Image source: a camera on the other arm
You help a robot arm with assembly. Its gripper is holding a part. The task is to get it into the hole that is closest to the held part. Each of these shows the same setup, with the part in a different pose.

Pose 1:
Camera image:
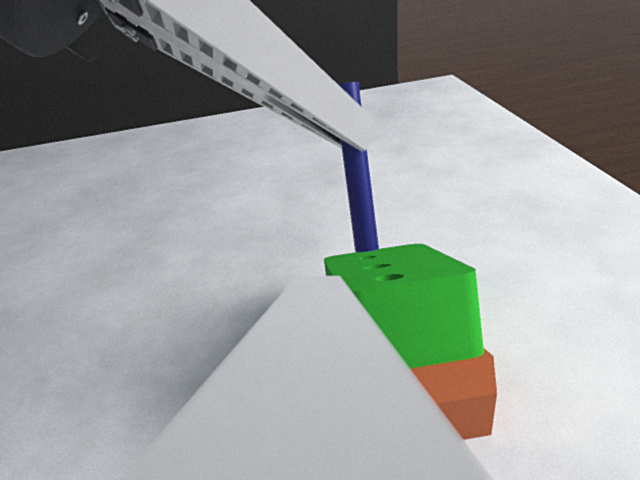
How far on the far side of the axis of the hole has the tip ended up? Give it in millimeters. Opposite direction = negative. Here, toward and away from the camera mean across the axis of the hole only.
-1.5
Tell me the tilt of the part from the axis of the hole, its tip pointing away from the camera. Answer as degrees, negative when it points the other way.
0.0
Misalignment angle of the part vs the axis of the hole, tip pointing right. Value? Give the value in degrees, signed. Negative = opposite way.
0.0

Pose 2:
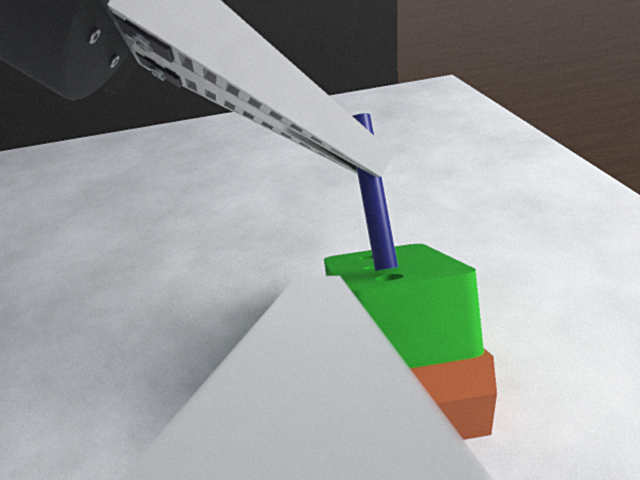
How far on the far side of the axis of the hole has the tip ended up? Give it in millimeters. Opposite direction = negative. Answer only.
4.3
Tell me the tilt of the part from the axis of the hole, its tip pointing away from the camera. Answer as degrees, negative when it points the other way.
-11.1
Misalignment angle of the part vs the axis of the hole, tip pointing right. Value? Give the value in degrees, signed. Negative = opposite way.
3.4

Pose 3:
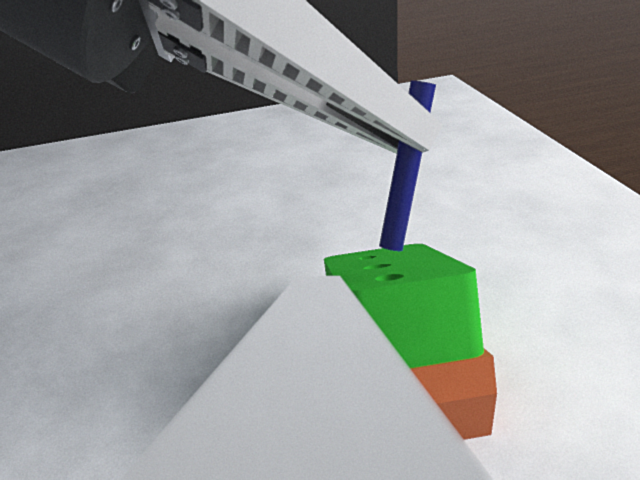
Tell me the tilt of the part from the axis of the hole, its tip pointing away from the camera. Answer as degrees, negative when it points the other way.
2.8
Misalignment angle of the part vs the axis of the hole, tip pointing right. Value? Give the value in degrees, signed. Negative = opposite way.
-17.5

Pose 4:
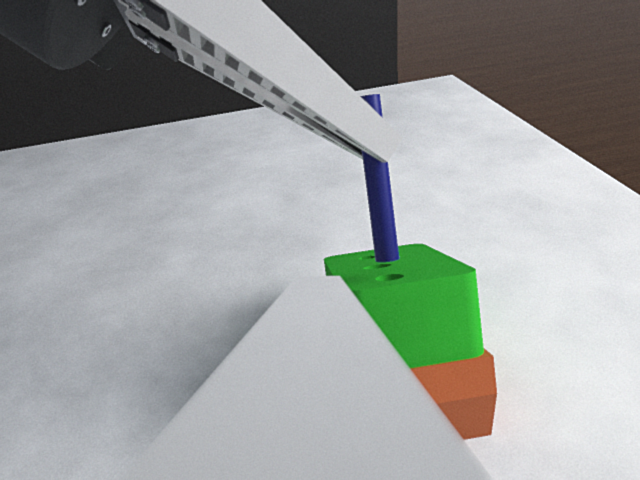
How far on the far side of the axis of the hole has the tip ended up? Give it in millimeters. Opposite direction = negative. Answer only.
0.0
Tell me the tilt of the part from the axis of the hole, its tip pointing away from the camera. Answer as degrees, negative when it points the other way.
0.0
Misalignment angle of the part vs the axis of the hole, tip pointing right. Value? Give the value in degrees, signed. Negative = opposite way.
0.0

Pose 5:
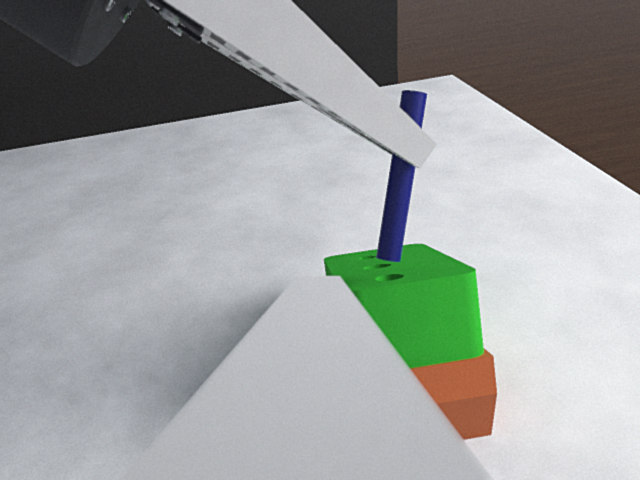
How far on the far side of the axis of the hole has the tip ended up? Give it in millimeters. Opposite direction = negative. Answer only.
-3.6
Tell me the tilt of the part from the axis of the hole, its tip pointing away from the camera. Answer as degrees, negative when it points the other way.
-2.1
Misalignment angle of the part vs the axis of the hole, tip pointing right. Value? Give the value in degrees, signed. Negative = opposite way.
-15.7

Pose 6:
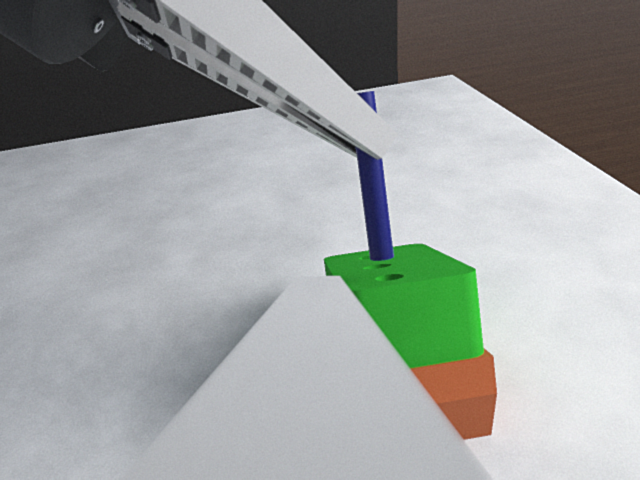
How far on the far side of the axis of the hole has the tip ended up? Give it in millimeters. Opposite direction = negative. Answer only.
-0.4
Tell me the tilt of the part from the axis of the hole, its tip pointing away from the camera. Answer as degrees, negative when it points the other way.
3.6
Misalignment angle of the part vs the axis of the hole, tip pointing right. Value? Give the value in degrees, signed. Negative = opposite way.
0.0

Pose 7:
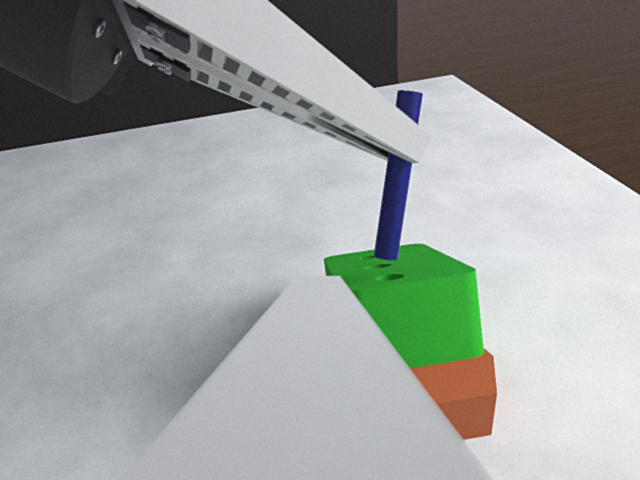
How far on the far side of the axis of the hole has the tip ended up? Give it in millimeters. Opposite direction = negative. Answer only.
-1.2
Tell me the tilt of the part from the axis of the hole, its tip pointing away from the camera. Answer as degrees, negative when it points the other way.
0.3
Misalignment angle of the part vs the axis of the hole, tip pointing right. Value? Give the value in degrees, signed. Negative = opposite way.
-15.1

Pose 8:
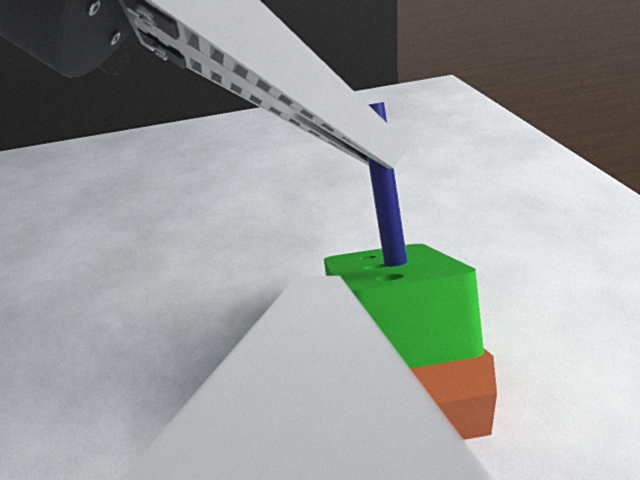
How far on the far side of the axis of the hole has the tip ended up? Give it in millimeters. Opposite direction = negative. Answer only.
4.8
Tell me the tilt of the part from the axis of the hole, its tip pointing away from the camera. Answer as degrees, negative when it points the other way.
4.1
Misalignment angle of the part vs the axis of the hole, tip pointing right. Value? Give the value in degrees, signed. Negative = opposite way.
1.7
